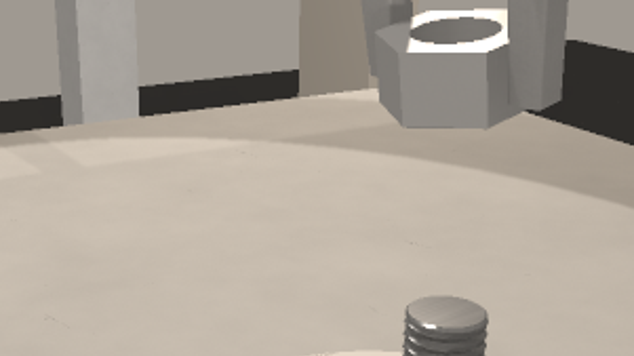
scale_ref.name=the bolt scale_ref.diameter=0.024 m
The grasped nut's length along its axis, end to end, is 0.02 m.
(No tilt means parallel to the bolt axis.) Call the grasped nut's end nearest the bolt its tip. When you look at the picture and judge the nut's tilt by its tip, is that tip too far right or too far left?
The tip is too far right.
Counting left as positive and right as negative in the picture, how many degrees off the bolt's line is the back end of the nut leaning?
6°
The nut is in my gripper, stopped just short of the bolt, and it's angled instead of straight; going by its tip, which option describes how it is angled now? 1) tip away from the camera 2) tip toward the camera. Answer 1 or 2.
1
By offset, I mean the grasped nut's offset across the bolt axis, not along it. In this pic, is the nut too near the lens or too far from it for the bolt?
Too far
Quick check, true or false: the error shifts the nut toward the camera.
False
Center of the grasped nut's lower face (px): (458, 103)
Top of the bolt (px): (446, 311)
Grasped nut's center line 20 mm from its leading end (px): (455, 31)
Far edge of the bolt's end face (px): (447, 295)
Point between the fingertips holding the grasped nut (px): (459, 86)
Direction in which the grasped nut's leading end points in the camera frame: [0.11, 0.88, 0.45]
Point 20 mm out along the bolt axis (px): (451, 244)
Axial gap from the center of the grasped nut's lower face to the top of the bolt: 56 mm
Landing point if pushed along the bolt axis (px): (445, 291)
